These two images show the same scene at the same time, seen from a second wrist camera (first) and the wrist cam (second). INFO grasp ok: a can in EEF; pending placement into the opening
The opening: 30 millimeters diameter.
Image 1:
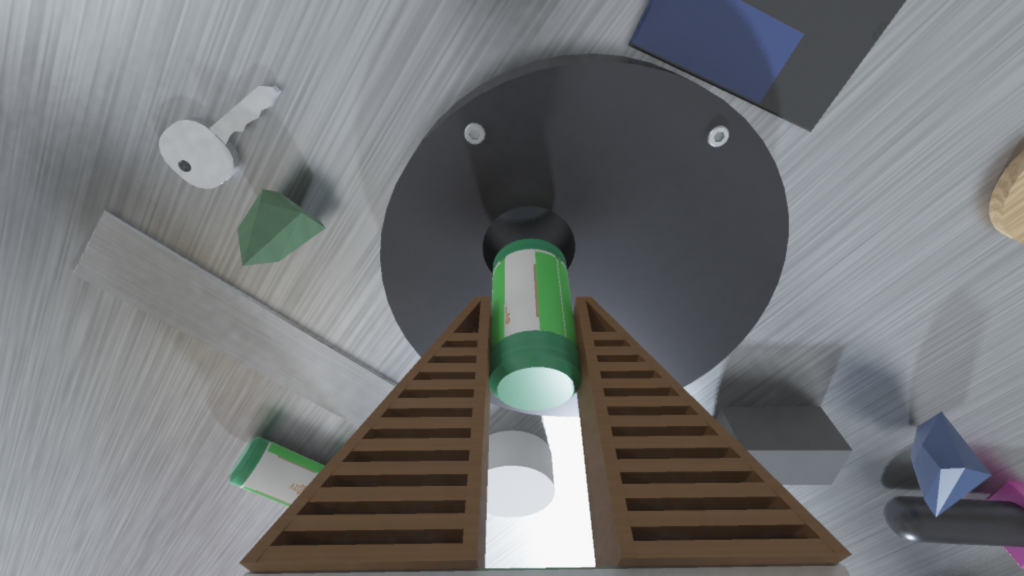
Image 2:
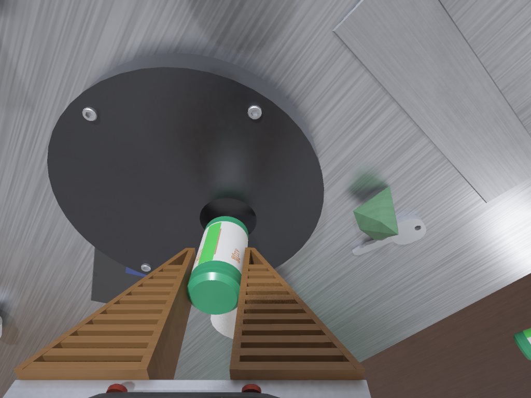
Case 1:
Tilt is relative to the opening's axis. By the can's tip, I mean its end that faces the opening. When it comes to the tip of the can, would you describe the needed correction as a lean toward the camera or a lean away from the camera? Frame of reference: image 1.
Away
